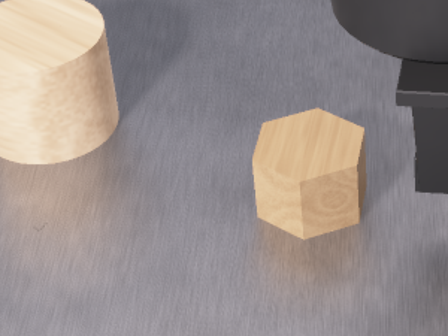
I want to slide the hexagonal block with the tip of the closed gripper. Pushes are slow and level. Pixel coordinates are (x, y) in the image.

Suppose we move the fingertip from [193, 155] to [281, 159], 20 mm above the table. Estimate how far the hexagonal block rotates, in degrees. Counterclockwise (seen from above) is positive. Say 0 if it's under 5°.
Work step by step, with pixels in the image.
In the image, it goes mostly right.
The center of mass is at [310, 172]. Projected to the push's height, it's at [310, 160].
The push's line passes through the center of mass.
Pushing right, through the center of mass, slides it with almost no turn.
Answer: 0
